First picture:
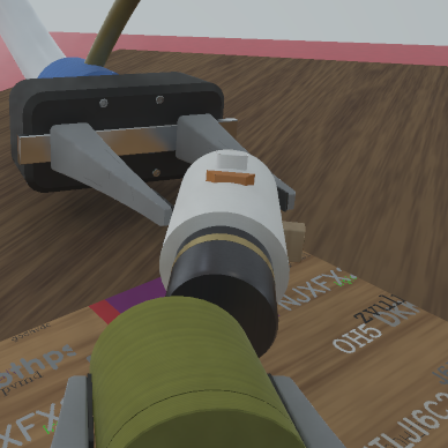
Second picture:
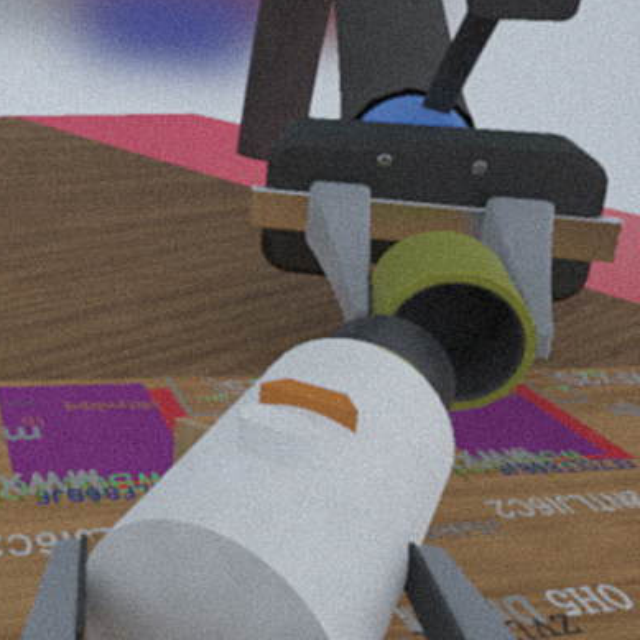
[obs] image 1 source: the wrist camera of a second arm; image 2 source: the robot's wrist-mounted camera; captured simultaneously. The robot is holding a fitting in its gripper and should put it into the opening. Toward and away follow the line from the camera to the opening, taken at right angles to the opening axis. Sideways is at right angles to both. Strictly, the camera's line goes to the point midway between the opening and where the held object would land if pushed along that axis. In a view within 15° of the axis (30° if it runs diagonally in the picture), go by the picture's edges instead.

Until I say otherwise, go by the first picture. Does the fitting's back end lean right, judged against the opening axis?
yes
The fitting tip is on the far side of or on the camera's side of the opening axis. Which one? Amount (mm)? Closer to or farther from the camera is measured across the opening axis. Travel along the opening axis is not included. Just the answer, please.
7.7 mm to the far side
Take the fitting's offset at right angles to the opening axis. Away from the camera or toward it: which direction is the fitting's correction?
Toward the camera.
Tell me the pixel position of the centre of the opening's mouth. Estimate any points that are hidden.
x=170, y=366
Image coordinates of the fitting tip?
x=218, y=322
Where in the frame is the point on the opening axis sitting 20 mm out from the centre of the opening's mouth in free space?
x=156, y=318
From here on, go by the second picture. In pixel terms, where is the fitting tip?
x=387, y=374
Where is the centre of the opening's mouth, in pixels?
x=453, y=343
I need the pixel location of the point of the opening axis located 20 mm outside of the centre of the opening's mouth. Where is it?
x=465, y=378
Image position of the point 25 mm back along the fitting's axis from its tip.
x=357, y=418
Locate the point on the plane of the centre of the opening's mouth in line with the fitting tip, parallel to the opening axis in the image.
x=382, y=340
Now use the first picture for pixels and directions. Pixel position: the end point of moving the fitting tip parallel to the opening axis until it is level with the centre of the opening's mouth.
x=240, y=369
